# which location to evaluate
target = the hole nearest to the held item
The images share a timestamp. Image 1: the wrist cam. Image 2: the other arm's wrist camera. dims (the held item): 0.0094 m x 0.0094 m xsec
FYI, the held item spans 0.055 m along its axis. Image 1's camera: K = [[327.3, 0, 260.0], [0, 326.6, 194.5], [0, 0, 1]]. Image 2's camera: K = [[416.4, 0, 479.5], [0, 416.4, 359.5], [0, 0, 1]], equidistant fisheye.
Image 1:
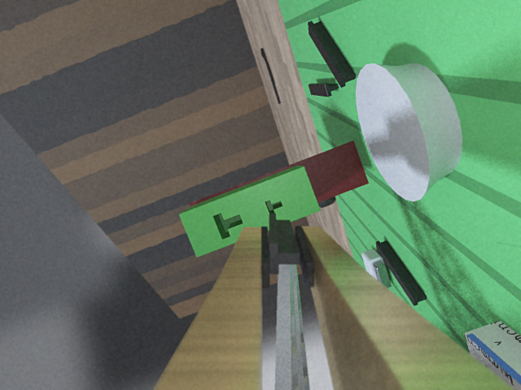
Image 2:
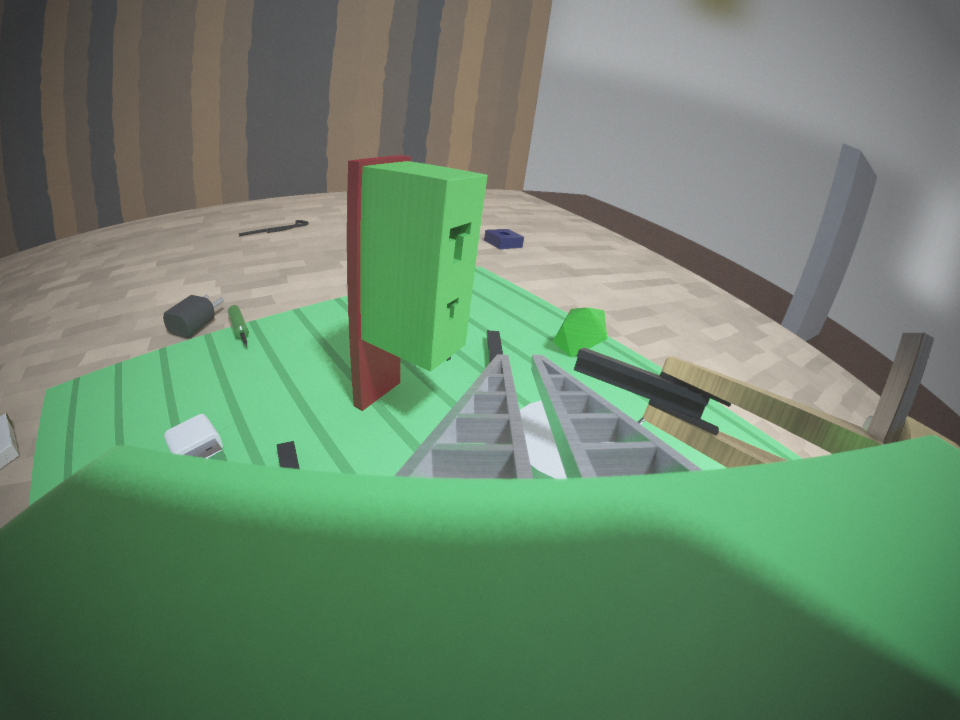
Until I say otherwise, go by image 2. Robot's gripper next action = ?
Roll the held item 20° anticlockwise, as seen from its rear end. Then guide it straight in.
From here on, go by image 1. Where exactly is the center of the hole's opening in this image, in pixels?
(274, 206)
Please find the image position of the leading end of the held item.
(279, 223)
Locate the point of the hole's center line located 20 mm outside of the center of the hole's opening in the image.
(276, 210)
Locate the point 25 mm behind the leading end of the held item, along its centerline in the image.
(281, 235)
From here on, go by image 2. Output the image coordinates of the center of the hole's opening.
(452, 310)
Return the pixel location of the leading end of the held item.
(577, 358)
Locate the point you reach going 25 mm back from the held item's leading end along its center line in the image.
(635, 380)
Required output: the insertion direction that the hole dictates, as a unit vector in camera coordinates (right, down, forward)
[-0.86, -0.36, 0.36]
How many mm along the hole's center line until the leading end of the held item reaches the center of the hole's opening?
60.5 mm
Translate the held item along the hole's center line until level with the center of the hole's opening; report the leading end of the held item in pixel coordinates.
(452, 310)
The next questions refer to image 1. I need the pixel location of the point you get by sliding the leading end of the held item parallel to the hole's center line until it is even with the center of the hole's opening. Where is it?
(274, 206)
